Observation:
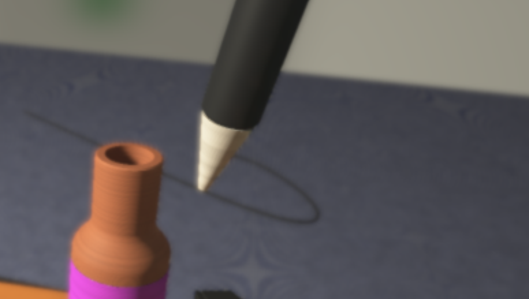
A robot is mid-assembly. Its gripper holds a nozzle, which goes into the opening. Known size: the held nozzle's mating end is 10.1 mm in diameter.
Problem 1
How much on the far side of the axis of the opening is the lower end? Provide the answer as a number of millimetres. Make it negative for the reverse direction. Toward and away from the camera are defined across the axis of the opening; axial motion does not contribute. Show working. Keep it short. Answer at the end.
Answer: Lower end at (203, 188), opening at (129, 154)
Gap along the axis ≈ 1.5 mm
Pushed straight in, it lands at (201, 194)
Its miss has a component of 31.2 px to the near side
Scale that way ≈ 1.91 px/mm
Offset = 31.2 / 1.91 = 16.3 mm
Final answer: -16.3
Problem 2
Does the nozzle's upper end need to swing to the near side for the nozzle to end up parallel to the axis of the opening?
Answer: No
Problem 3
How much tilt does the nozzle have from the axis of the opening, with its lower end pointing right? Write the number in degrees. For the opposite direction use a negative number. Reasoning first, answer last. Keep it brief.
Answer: Lower end at (203, 188)
30 mm back along its center line: (254, 47)
If it were straight, that would be at (226, 37)
The difference has a component of 26.7 px right
At about 5.96 px/mm, that's 26.7 / 5.96 = 4.5 mm
Its upper end leans asin(4.5 / 30) = 9° that way, so its lower end points left
Final answer: -9
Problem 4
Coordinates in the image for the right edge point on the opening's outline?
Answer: (154, 157)
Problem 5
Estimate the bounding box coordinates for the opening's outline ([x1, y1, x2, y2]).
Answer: [104, 145, 154, 165]
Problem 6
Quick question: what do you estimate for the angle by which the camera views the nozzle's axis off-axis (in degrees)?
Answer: 58
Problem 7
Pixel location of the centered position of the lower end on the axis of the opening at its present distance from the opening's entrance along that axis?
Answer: (129, 149)
